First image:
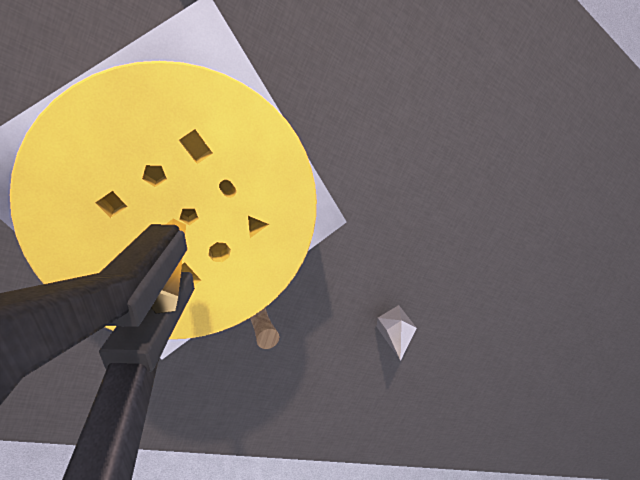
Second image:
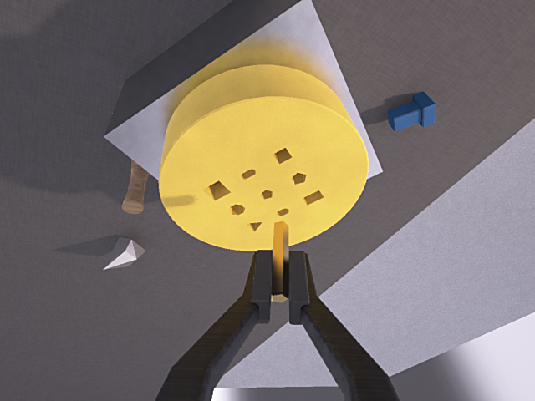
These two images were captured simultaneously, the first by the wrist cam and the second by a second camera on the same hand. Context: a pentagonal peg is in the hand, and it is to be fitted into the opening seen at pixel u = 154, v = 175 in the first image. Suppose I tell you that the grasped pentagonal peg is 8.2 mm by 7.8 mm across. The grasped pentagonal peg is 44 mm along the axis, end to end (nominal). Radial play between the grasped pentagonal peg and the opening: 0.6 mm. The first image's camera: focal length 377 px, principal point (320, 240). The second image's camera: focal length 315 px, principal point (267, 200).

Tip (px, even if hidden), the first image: (175, 228)
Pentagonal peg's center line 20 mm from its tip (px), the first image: (170, 256)
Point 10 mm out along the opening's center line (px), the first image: (153, 179)
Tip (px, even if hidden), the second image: (280, 225)
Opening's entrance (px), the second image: (298, 178)
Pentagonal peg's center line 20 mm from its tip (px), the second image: (280, 254)
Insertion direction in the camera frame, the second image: [-0.13, -0.72, 0.68]
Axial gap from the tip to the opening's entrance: 2.88 cm
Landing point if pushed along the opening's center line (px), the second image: (273, 187)
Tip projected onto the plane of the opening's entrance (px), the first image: (174, 209)
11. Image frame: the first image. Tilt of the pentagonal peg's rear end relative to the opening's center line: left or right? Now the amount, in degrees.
6 degrees left
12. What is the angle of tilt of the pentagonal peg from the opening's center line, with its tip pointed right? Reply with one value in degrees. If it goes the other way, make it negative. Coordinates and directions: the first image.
6
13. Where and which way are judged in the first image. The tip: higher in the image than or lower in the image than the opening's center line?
Lower
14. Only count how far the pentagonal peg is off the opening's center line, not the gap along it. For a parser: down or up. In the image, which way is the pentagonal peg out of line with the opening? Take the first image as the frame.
down
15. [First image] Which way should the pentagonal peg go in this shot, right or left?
It should go left.
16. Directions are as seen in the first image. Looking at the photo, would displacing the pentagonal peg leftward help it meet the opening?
Yes
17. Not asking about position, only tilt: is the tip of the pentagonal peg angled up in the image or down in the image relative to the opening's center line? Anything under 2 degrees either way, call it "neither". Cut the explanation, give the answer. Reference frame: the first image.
Up
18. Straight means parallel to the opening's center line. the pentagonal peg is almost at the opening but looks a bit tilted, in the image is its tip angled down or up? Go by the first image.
its tip is angled up.
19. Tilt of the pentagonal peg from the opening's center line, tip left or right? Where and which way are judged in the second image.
Right
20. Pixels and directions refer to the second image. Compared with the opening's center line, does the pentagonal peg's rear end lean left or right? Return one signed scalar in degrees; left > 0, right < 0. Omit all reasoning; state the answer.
8
